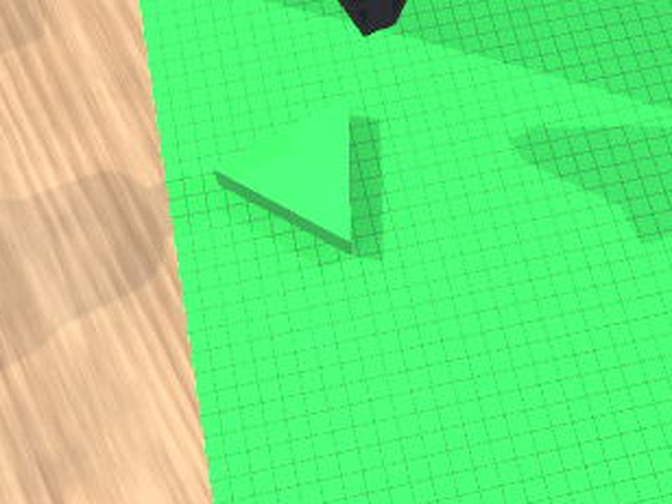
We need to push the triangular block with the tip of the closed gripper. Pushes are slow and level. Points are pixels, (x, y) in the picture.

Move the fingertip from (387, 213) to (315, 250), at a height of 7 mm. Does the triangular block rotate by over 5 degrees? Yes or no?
Yes
